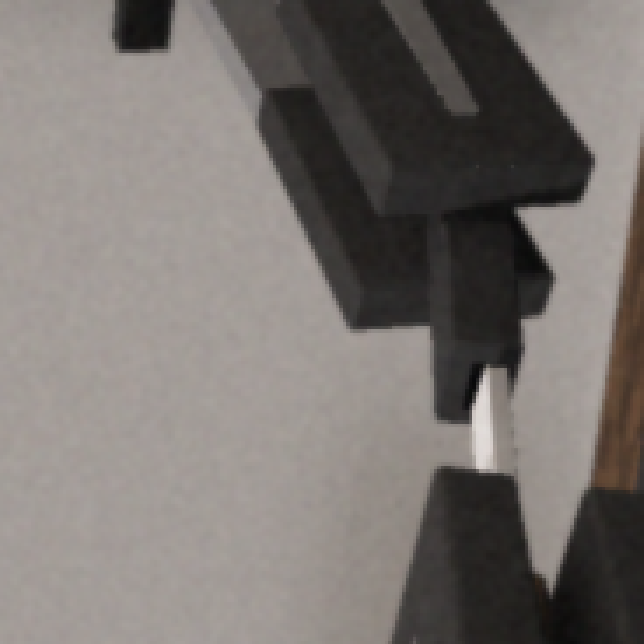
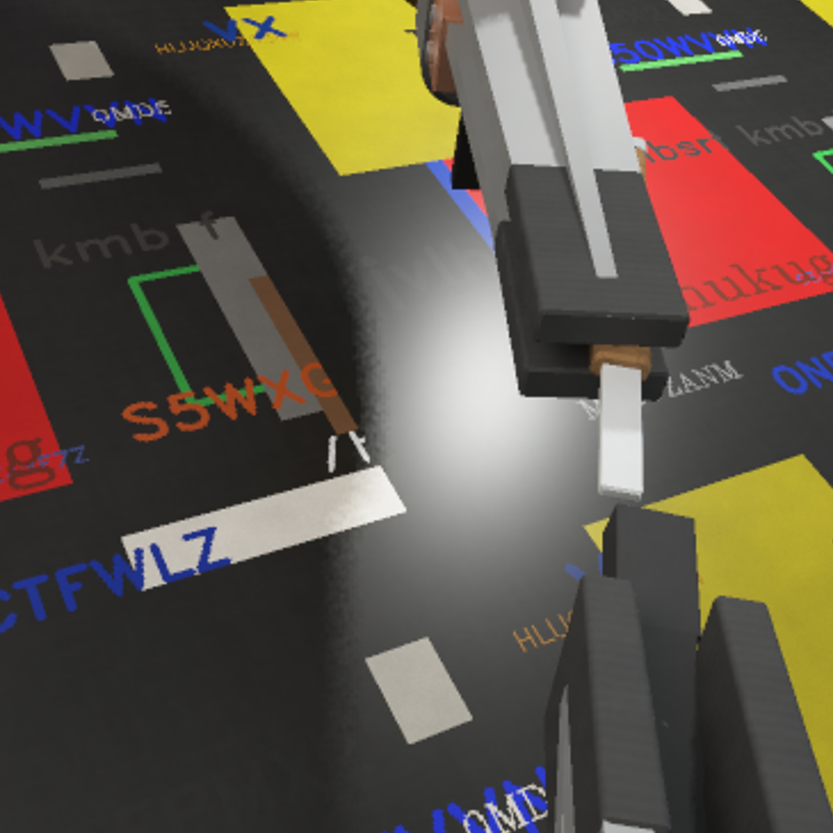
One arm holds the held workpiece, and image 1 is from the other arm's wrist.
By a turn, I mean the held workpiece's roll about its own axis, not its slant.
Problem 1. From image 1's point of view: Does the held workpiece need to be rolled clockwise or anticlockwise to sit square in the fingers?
Clockwise
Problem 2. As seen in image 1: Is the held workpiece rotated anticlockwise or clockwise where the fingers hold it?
Anticlockwise
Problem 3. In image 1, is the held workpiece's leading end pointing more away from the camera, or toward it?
Toward
